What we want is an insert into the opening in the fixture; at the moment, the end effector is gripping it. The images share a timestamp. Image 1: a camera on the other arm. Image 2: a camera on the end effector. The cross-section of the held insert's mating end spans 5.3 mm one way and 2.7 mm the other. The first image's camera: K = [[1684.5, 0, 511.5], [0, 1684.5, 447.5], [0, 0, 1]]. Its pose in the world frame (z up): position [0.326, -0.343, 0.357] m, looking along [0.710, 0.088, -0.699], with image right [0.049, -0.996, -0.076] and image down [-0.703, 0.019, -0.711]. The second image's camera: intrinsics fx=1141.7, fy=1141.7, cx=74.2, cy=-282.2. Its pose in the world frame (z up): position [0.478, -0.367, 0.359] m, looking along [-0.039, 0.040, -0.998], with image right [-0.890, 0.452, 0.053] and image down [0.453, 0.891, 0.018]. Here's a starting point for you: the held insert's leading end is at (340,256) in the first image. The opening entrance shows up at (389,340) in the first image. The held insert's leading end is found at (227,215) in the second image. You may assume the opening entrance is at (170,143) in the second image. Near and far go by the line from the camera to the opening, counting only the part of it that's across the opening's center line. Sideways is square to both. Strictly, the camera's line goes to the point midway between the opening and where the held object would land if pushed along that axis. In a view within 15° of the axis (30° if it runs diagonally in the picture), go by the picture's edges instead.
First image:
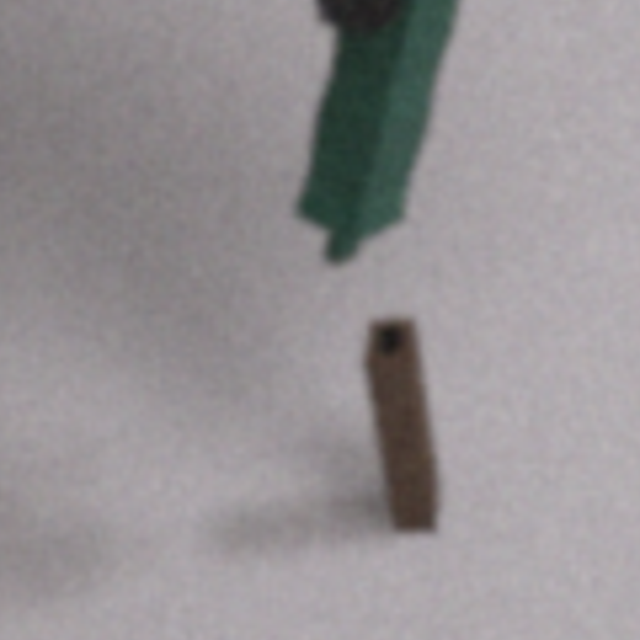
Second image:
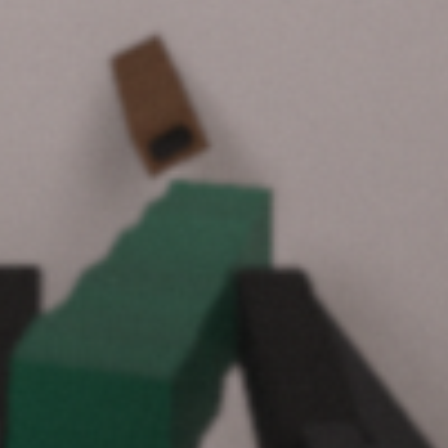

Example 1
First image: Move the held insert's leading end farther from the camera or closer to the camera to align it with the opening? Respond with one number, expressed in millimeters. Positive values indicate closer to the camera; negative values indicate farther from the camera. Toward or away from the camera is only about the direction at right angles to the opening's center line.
-2

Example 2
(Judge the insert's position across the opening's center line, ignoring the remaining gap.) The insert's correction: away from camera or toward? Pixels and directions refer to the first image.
Away from the camera.

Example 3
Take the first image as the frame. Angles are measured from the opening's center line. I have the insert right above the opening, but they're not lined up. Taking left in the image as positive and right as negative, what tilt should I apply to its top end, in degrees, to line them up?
21°

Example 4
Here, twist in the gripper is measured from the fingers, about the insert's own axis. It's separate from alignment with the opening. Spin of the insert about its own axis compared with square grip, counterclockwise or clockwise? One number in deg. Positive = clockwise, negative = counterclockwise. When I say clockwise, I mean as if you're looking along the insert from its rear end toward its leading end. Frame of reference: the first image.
1

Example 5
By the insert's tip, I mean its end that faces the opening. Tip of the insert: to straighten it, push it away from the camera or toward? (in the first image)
Away

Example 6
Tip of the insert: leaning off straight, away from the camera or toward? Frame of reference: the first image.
Toward

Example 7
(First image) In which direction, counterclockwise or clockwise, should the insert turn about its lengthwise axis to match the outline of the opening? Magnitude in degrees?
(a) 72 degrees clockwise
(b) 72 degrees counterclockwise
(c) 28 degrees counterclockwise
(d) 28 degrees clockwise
c

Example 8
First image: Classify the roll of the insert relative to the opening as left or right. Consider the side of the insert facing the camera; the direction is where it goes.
Left
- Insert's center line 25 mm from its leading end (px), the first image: (387,63)
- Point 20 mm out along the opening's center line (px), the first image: (367,212)
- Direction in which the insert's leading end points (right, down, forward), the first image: [-0.26, 0.80, 0.54]
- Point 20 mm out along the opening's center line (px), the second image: (196,216)
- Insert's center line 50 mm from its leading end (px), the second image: (127,375)
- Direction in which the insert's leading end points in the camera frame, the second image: [0.27, 0.19, 0.95]
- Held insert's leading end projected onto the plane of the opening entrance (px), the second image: (204,157)
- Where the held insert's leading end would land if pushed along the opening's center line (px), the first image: (358,356)

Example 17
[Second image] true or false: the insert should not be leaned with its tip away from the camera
true

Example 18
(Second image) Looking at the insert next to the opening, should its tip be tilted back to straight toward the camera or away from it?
Its tip should be tilted back toward the camera.
